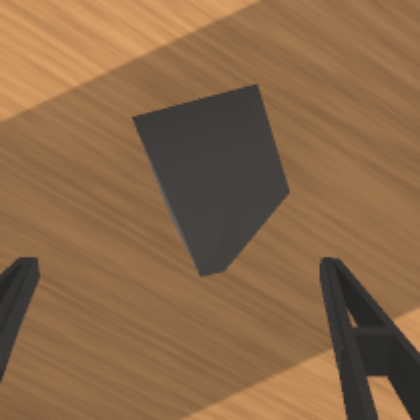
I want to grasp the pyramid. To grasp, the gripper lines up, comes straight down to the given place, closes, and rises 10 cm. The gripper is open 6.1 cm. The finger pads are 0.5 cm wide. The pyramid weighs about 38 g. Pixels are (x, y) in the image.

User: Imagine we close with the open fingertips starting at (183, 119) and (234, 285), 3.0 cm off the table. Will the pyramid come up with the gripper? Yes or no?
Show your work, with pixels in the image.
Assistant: Way in: clear.
The fingers overlap it by 2.6 cm from their tips.
Width at the pads: 2.3 cm
Once gripped, the pads press on it about 20° from head-on.
Weight: about 38 g
Center of mass: (211, 181), 0.1 cm horizontally from the middle of where it's gripped
The pads can hold that.
Answer: Yes
